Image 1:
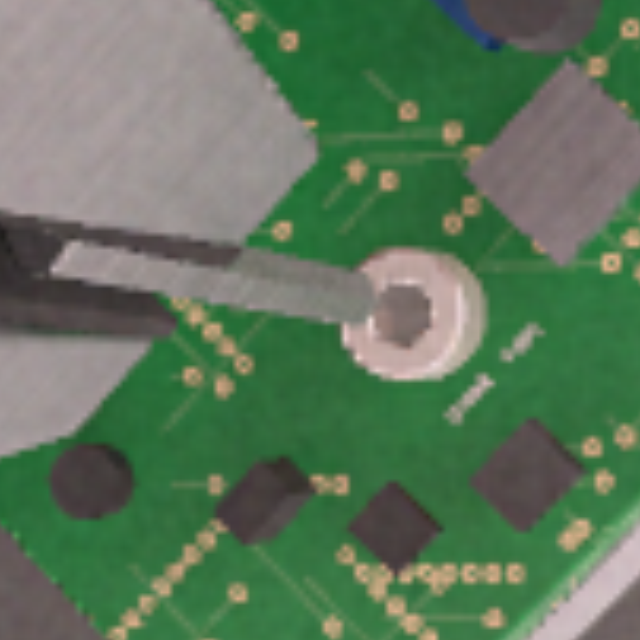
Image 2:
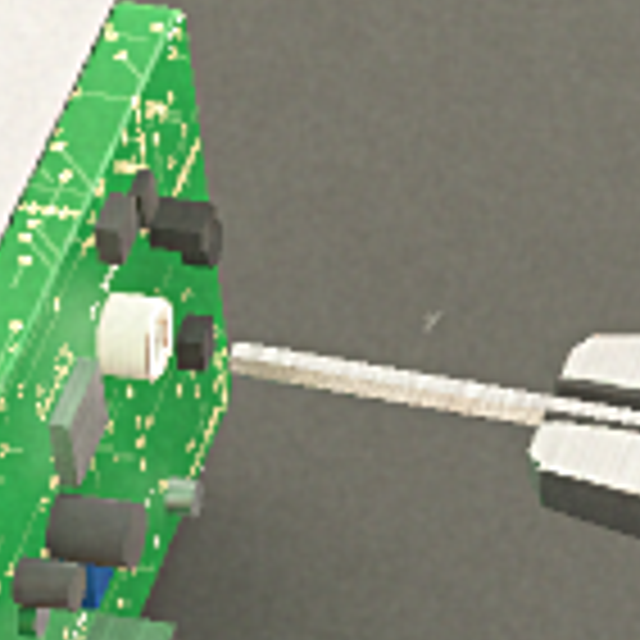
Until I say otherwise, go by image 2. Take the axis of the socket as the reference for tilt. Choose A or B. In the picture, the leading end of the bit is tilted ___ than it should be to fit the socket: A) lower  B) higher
B
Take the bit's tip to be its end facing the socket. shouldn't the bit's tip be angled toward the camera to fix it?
yes
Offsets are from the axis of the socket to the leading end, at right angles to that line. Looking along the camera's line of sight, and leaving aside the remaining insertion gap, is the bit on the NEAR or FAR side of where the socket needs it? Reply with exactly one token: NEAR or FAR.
FAR
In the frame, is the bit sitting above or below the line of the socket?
Below
